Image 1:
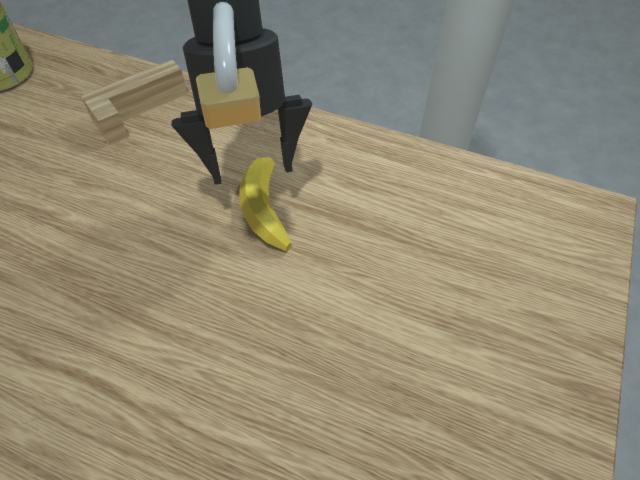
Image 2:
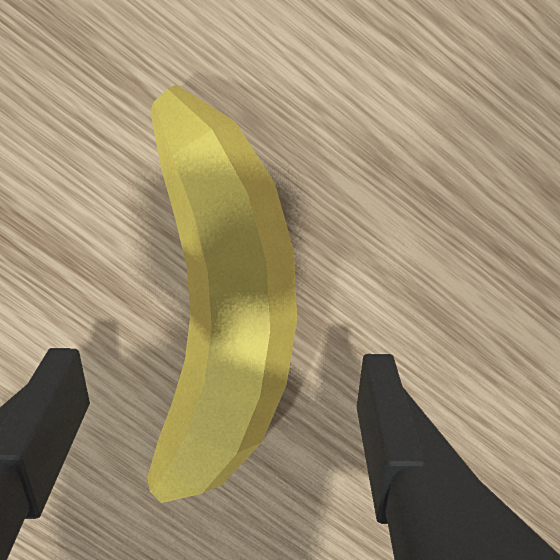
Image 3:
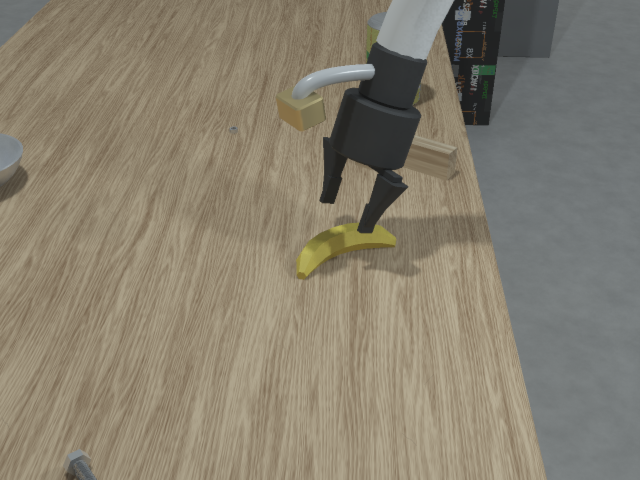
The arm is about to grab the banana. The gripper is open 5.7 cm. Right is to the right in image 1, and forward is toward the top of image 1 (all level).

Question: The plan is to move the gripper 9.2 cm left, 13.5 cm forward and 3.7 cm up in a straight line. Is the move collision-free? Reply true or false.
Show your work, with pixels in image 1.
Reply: Path of the gripper's tip: (253, 174) to (166, 47)
Height above the table: 3.8 cm to 7.6 cm
Nothing is in the way.
Answer: true
